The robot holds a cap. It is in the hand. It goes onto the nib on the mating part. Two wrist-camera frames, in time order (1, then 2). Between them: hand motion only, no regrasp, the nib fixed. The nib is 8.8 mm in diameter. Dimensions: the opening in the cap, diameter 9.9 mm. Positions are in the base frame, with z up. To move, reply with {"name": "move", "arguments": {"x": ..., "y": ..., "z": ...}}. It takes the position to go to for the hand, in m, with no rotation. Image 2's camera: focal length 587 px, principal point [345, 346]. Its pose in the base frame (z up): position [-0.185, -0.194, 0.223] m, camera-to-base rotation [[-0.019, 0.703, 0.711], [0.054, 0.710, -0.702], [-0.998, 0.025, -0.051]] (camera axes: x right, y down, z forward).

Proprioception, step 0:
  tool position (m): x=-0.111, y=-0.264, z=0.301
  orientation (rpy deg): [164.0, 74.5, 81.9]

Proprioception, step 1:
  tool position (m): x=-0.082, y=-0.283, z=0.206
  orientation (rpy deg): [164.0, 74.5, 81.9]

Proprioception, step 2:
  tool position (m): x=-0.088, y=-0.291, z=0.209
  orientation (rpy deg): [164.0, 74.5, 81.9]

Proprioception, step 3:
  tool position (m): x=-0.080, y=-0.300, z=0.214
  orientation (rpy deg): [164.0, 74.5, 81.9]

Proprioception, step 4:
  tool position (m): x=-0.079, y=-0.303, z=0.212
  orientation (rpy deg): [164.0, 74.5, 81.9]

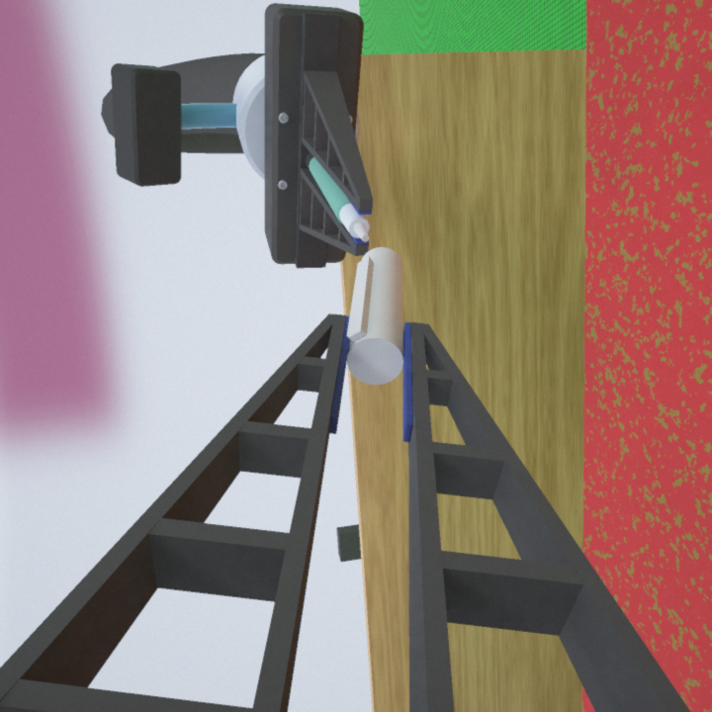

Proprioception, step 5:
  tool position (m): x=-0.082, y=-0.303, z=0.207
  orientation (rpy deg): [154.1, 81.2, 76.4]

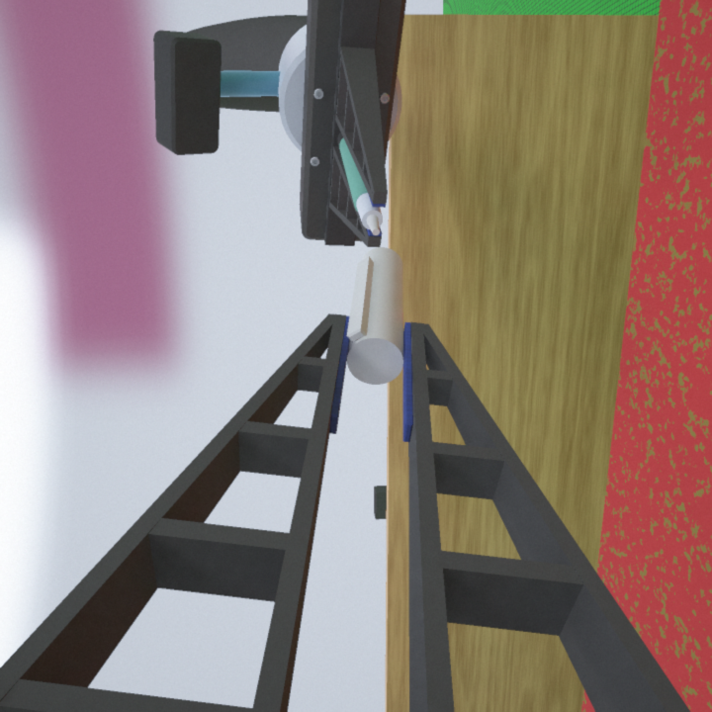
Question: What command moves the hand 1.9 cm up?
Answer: {"name": "move", "arguments": {"x": -0.082, "y": -0.303, "z": 0.226}}
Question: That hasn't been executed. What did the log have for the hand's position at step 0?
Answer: x=-0.111, y=-0.264, z=0.301
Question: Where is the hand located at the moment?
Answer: x=-0.082, y=-0.303, z=0.207
